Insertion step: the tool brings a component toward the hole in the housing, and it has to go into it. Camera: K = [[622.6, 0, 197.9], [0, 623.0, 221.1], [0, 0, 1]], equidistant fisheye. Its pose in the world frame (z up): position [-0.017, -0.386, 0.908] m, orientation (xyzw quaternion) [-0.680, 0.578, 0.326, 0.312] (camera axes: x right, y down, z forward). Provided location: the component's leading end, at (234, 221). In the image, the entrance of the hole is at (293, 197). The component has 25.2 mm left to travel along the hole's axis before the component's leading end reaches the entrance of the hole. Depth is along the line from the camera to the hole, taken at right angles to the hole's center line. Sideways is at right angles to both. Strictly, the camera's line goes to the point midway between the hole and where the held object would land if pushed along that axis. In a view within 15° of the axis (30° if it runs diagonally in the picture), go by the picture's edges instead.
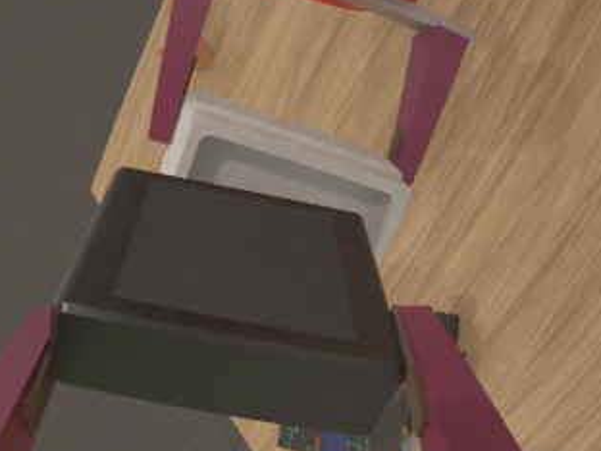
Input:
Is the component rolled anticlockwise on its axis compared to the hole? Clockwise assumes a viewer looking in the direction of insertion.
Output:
Yes
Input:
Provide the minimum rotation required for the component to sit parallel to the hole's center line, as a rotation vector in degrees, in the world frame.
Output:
[6, 2, 7]
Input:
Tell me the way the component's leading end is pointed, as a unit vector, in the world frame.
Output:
[0.42, 0.72, -0.56]
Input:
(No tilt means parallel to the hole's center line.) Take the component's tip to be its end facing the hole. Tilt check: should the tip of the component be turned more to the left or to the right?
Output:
left
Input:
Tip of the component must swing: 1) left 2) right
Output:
1
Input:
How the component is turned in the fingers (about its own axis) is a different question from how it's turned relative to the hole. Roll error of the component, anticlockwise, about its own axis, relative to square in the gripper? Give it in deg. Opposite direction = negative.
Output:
-14.2
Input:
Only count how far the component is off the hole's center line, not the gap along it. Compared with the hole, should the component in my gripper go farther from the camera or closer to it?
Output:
It should go farther from the camera.
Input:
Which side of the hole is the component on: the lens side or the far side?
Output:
the lens side
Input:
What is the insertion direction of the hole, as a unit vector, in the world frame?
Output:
[0.30, 0.82, -0.50]
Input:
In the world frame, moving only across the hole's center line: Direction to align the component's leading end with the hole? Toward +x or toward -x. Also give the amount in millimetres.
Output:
1.0 mm -x
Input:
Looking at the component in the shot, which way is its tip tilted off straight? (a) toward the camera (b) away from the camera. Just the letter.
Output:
a
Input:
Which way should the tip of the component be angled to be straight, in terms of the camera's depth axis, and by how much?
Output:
Away from the camera, 3.7°
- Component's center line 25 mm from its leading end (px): (231, 284)
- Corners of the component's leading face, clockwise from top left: (120, 168), (359, 215), (340, 271), (112, 226)
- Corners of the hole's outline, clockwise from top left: (202, 132), (399, 197), (373, 255), (179, 197)
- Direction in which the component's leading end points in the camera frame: [0.08, -0.49, 0.87]
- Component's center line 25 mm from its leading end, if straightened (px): (247, 271)
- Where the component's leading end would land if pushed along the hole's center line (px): (226, 185)
